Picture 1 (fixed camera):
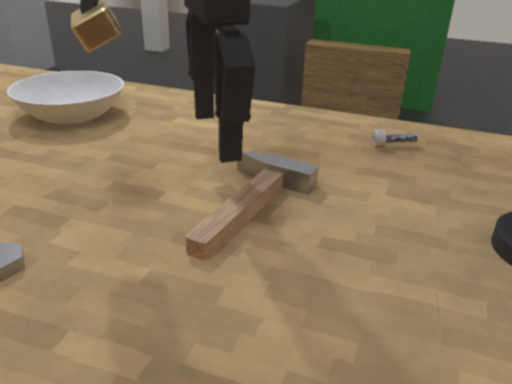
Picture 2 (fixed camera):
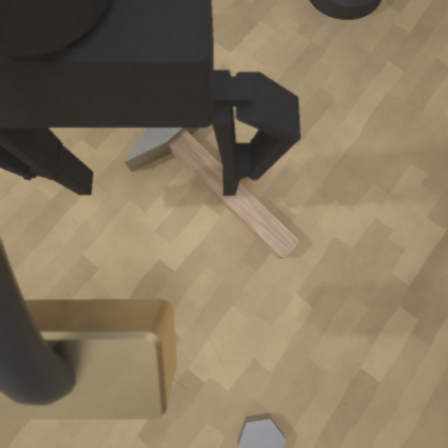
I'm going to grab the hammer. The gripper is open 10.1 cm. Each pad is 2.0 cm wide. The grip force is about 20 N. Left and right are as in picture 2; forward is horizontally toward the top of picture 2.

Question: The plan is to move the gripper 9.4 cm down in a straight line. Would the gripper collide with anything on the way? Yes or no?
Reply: Yes
